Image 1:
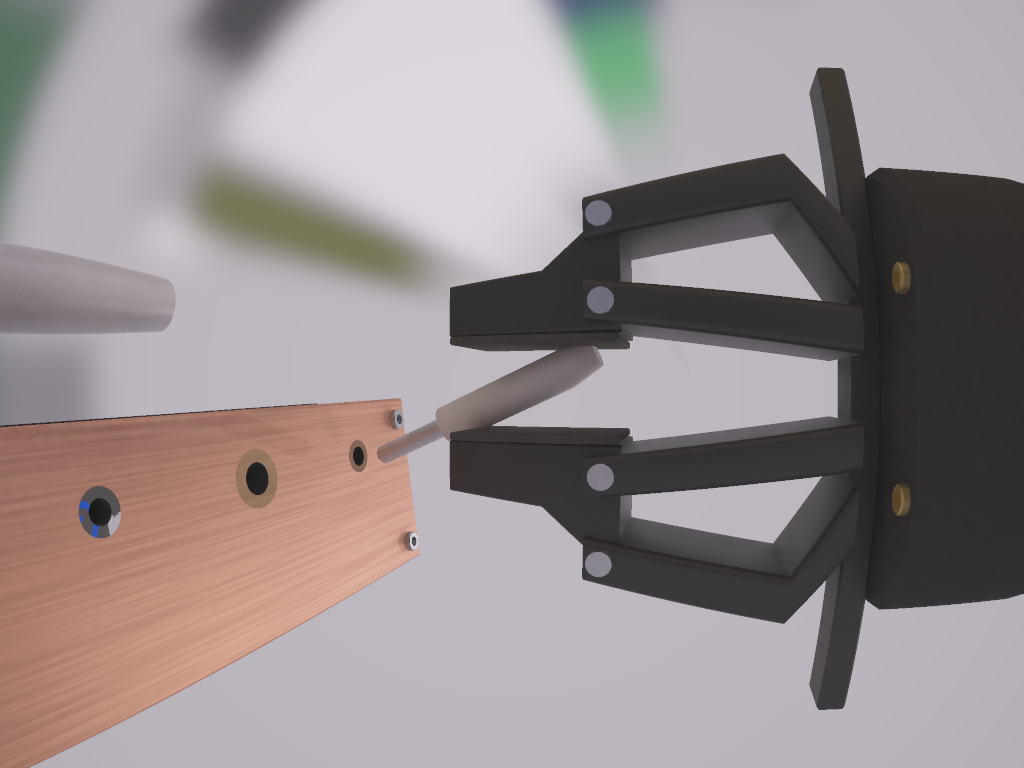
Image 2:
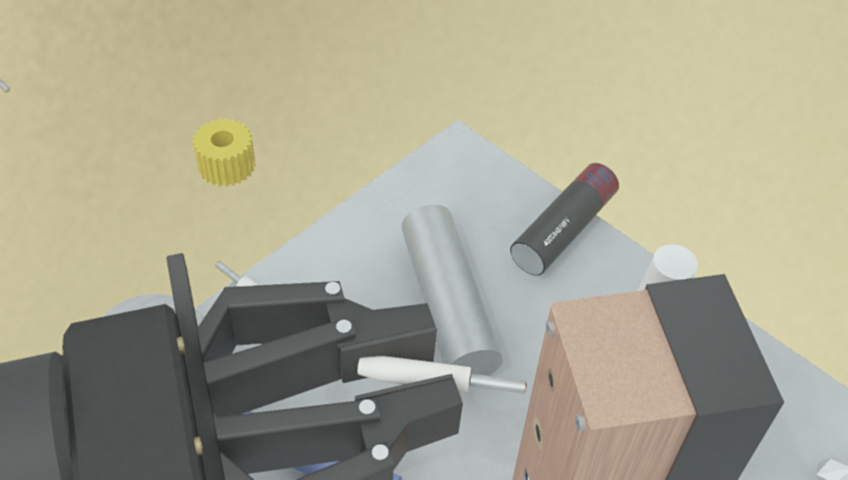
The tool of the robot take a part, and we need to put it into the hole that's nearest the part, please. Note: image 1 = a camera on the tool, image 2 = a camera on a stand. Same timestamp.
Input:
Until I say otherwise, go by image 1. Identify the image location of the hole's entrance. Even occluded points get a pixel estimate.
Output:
(358, 456)
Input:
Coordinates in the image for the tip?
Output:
(381, 456)
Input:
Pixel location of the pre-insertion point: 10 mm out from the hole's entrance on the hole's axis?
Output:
(394, 454)
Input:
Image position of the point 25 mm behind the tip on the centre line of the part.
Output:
(474, 411)
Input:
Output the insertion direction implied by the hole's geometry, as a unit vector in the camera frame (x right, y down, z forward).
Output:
[-0.95, 0.10, 0.31]
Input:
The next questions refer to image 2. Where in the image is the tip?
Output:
(526, 387)
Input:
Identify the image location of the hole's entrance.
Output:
(551, 380)
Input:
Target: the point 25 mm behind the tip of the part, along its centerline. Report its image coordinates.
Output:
(446, 377)
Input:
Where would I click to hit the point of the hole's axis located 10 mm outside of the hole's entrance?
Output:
(519, 384)
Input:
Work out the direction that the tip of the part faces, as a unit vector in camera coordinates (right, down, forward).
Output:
[0.99, 0.12, -0.08]
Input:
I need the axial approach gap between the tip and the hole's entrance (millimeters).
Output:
8
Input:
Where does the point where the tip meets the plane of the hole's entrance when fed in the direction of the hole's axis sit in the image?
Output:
(550, 383)
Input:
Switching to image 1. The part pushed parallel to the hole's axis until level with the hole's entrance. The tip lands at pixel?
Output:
(353, 457)
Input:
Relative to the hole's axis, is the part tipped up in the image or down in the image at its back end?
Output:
Up
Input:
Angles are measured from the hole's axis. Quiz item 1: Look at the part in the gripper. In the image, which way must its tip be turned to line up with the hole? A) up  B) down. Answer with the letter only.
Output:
A
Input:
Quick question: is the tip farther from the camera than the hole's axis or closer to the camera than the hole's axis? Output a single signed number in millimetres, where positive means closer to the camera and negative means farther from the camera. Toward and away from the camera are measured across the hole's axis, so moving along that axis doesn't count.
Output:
2
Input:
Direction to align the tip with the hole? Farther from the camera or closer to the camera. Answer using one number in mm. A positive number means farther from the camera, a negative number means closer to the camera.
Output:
2
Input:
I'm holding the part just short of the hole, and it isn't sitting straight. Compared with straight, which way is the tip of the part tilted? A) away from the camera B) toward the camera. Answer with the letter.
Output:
A
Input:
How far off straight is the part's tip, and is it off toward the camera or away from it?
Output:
3°, away from the camera
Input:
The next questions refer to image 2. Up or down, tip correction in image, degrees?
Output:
Up 16°
